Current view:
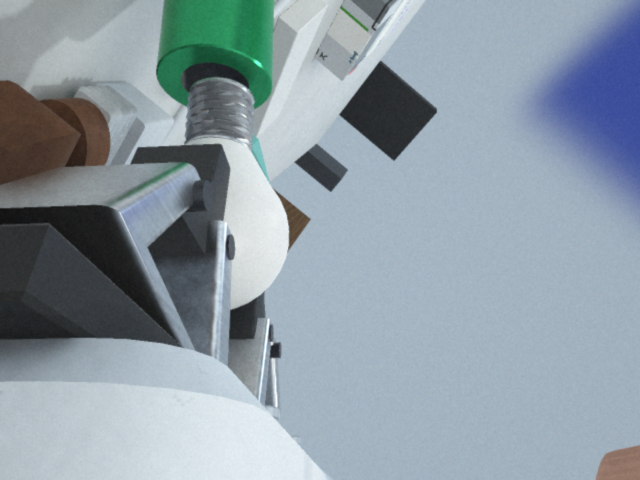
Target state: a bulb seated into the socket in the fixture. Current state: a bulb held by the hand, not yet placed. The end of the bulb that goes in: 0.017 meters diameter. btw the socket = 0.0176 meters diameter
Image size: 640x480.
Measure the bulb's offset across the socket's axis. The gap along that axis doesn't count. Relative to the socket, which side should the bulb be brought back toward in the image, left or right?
Left

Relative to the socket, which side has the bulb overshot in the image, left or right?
Right

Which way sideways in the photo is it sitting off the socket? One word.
right
